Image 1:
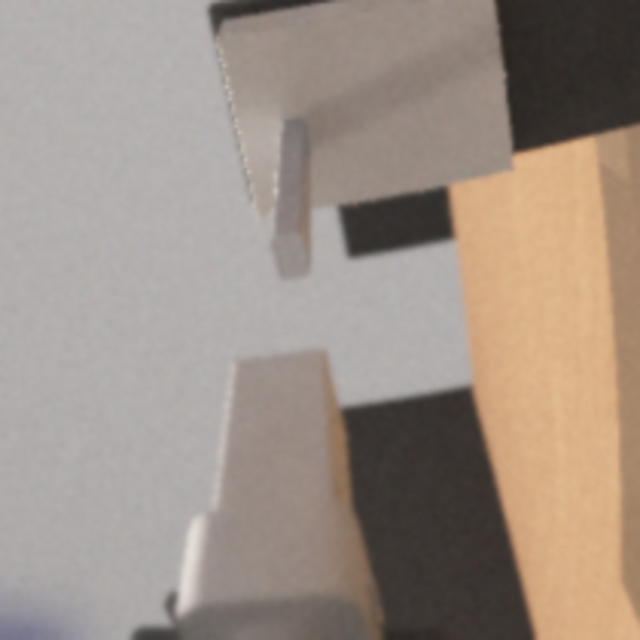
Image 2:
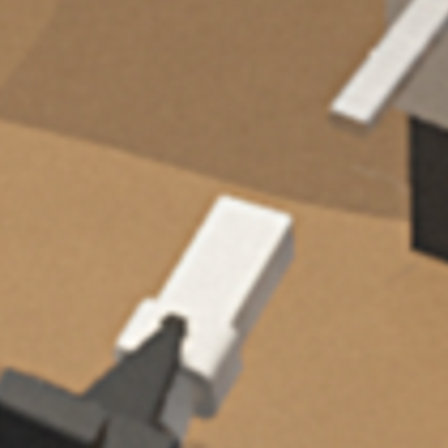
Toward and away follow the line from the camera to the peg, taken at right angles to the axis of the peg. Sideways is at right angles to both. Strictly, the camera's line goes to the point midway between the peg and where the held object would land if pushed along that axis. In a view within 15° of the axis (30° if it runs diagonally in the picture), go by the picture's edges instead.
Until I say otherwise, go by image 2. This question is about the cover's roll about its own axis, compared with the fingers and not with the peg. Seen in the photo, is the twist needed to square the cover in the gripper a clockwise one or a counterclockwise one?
It's a clockwise twist.

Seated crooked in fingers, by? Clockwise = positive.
-12°

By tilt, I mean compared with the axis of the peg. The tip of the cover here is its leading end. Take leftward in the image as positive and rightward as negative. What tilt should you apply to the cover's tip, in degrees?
-5°

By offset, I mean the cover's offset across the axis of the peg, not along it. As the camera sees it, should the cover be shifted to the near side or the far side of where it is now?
the near side

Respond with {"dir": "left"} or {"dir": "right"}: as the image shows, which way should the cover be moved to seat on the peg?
{"dir": "right"}

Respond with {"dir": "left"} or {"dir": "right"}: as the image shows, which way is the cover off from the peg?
{"dir": "left"}

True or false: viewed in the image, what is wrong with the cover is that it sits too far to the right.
False
